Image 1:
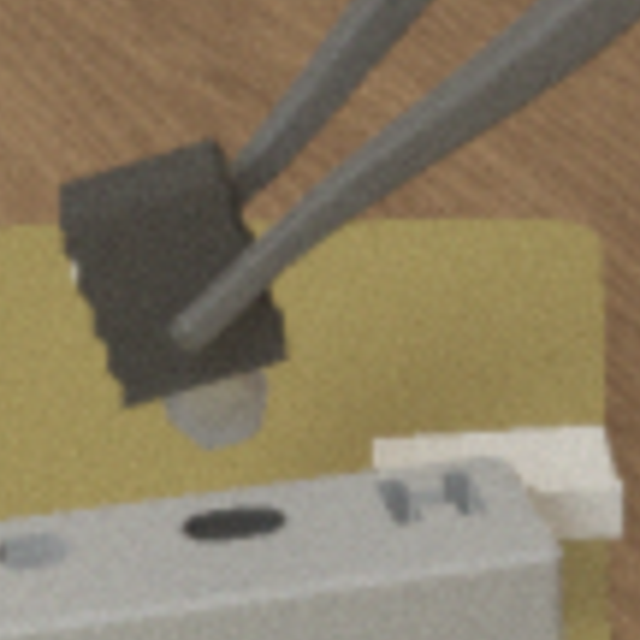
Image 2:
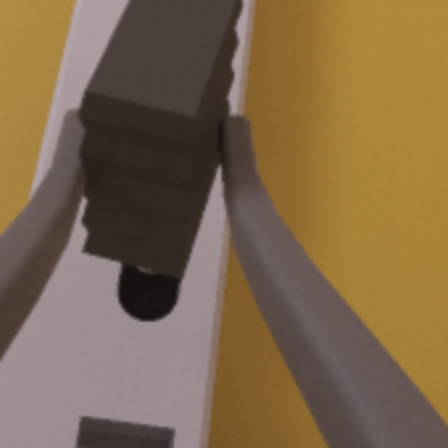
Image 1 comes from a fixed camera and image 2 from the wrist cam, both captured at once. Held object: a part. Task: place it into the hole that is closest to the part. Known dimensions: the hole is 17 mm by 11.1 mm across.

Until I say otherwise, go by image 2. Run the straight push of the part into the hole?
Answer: Not yet. Swing the part's back end 4 degrees to the right and 16 degrees nearer to the camera, pivoting on its tip. Roll it 9 degrees anticlockwise, as seen from its back end. Then slide it straight in.
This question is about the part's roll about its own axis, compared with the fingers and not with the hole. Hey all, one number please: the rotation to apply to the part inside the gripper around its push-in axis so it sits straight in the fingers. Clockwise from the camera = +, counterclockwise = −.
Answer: -15°
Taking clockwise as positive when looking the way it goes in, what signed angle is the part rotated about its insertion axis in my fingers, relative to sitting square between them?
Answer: 15°
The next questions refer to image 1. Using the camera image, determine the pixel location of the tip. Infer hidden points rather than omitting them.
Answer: (230, 432)
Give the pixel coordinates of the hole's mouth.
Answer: (234, 523)
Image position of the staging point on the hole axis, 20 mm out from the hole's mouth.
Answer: (228, 409)
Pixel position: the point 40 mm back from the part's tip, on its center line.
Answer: (152, 221)
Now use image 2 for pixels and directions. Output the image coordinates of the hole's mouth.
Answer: (151, 272)
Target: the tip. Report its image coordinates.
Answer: (156, 244)
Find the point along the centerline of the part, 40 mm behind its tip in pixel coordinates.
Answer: (165, 74)
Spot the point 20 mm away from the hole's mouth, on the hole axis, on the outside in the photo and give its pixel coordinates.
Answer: (157, 236)
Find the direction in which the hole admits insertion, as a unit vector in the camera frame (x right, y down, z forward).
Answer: [-0.12, 0.56, 0.82]
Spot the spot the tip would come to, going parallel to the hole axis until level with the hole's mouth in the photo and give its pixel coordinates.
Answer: (151, 273)
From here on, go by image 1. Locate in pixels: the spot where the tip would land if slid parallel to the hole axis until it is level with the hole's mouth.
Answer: (234, 523)
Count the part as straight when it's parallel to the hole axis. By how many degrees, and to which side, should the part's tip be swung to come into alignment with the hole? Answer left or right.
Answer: 15 degrees, left
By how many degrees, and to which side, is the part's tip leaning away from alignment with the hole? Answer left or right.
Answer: 15 degrees, right
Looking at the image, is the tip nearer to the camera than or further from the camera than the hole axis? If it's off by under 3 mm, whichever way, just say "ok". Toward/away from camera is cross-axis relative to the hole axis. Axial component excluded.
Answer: ok
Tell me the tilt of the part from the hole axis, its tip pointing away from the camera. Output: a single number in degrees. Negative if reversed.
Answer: 6
